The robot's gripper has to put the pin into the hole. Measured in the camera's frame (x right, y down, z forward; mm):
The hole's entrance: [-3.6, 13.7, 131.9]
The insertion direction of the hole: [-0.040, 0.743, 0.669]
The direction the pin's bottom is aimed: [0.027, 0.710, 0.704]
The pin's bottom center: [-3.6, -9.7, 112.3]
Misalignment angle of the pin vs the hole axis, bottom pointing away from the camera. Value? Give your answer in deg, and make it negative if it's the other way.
+3
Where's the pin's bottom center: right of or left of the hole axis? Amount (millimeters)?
left, 1.1 mm
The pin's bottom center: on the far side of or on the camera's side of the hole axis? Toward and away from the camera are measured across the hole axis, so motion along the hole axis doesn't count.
far side
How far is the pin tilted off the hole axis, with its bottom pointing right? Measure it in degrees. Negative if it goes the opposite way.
+4
